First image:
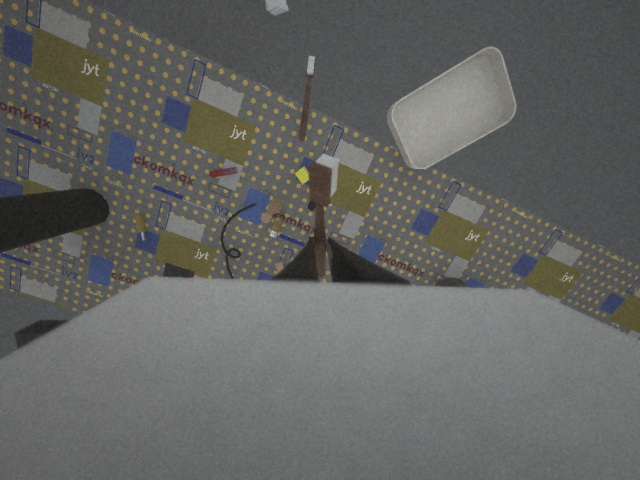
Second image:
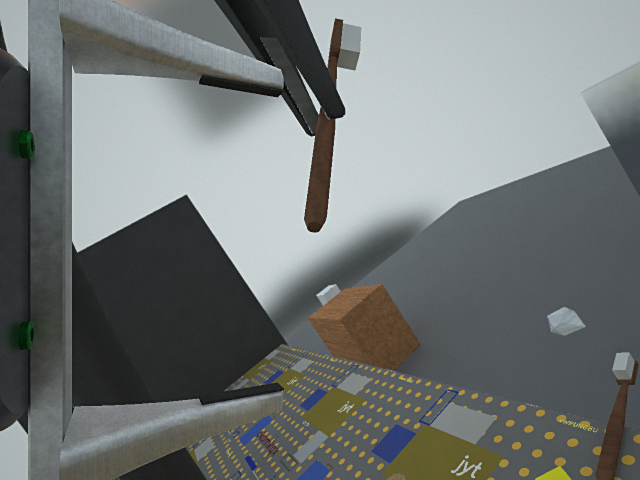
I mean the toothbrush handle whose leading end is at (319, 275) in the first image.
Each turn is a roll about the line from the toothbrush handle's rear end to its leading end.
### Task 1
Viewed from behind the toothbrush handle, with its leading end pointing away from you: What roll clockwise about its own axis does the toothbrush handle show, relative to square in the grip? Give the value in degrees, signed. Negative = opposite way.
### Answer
29
